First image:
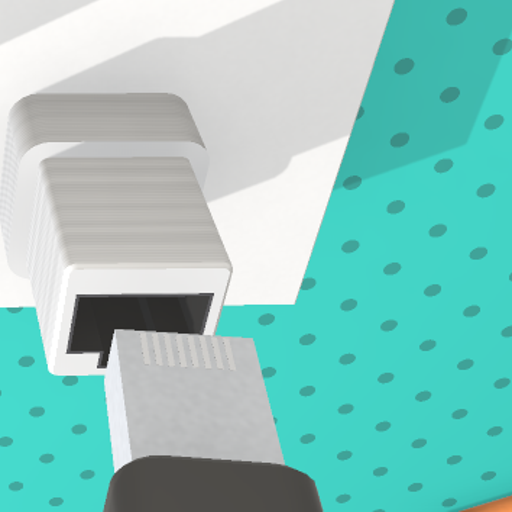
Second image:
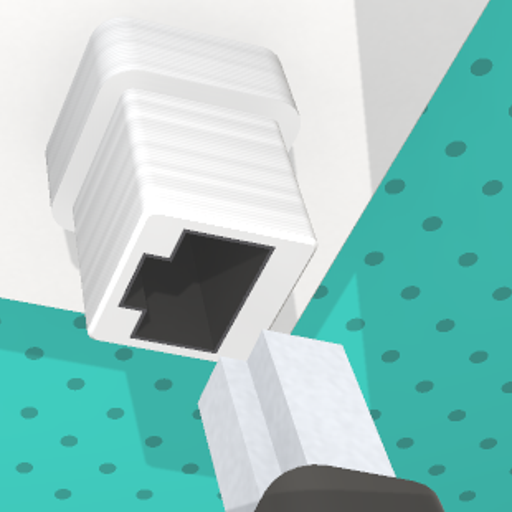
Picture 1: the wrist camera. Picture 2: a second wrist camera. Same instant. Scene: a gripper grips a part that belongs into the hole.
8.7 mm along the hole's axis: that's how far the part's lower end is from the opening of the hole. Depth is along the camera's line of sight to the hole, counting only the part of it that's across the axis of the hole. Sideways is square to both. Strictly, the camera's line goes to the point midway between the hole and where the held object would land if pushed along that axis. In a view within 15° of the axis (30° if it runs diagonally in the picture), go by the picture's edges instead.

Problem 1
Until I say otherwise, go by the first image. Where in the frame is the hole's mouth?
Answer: (138,323)

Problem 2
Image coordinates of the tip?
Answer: (176,357)

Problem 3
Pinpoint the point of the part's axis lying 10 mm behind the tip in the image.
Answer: (193,452)

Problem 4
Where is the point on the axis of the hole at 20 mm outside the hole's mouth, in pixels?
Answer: (192,503)

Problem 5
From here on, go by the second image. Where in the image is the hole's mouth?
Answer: (200,293)

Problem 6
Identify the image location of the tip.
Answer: (273,389)

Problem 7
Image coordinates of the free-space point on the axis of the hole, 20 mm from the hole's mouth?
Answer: (245,497)

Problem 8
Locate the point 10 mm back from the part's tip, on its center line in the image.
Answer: (305,487)

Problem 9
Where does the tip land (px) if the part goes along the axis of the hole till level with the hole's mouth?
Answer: (252,308)

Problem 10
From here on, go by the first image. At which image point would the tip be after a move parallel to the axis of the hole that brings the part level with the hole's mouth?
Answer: (153,286)

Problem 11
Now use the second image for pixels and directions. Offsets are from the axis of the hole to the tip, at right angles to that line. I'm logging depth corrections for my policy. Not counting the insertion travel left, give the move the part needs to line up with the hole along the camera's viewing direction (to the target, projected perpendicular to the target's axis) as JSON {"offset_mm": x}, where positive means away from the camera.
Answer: {"offset_mm": -3}

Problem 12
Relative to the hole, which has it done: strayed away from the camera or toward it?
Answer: away

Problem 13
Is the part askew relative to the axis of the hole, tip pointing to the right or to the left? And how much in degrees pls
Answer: Left, 3°

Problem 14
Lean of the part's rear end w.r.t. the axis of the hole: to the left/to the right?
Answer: Right

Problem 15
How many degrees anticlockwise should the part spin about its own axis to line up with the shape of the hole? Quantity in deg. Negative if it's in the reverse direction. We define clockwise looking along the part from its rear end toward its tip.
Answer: 0

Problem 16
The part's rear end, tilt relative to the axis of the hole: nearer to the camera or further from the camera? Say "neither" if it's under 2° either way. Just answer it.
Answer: Nearer

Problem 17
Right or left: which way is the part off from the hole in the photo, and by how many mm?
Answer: Right, 4 mm

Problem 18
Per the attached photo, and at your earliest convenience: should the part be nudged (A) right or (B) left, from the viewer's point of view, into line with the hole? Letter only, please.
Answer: B
